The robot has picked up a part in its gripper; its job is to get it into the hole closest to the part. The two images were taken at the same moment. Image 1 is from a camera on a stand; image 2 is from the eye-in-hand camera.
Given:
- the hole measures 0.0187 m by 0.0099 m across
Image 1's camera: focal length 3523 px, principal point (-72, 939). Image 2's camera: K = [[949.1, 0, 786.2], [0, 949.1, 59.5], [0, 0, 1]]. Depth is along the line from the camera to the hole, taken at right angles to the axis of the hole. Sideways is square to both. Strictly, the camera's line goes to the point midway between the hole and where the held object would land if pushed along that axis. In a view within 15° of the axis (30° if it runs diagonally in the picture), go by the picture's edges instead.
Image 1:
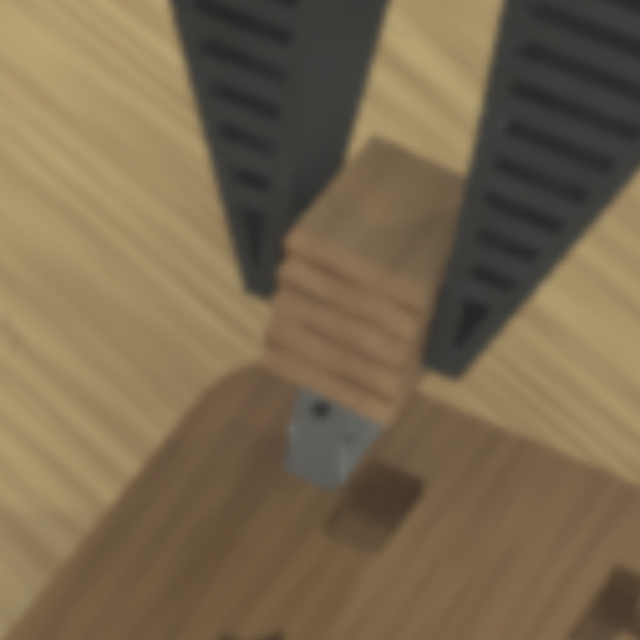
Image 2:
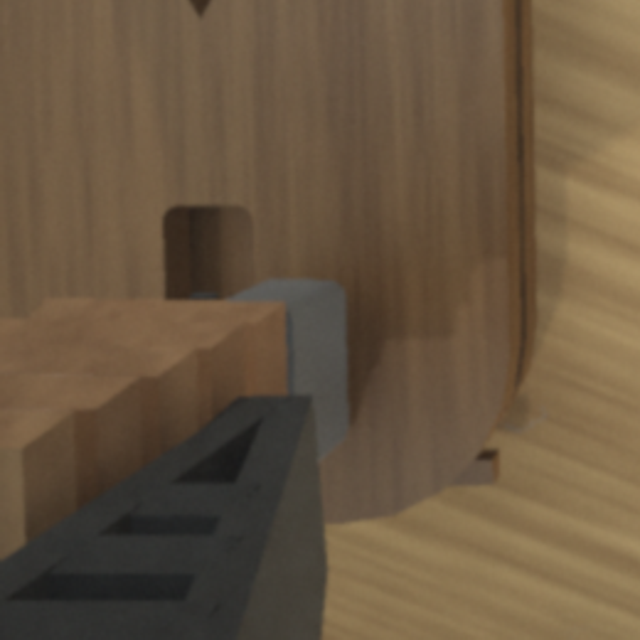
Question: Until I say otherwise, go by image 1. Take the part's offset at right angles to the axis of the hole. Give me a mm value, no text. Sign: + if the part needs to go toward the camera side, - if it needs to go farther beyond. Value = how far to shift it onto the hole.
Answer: 10.5
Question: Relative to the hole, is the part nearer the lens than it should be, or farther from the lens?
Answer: Farther
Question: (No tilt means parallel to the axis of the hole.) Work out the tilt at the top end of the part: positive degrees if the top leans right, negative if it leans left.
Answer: +3°
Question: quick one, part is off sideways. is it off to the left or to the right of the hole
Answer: to the left
